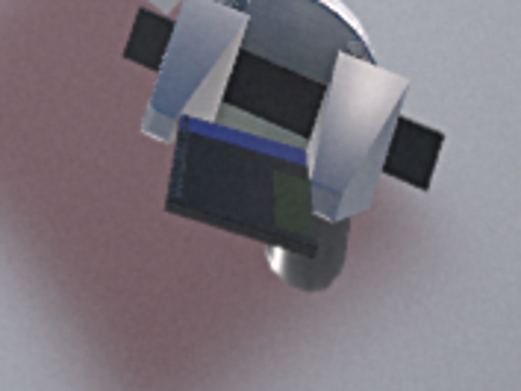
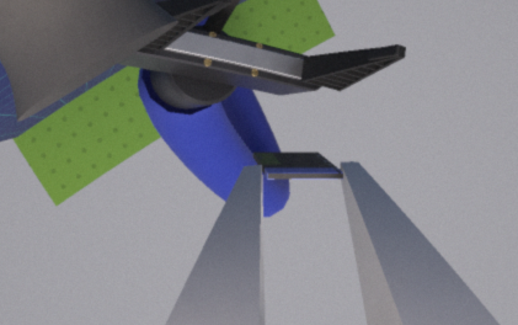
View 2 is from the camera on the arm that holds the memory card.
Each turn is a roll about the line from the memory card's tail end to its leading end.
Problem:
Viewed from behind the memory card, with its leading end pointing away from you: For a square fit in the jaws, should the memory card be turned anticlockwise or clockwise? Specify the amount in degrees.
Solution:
5° anticlockwise
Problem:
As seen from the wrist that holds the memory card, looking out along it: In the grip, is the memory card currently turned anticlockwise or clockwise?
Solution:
Clockwise
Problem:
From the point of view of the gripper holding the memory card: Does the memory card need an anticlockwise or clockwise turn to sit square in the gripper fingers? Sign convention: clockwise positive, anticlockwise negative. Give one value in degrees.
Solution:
-5
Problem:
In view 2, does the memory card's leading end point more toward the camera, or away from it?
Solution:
Away
